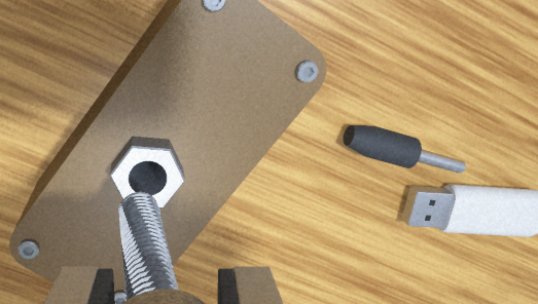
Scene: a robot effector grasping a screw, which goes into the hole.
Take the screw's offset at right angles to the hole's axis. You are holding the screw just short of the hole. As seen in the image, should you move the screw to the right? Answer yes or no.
Yes

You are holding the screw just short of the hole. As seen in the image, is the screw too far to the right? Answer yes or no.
No

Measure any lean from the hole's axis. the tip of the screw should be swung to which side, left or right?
right

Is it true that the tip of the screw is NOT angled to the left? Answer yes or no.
no
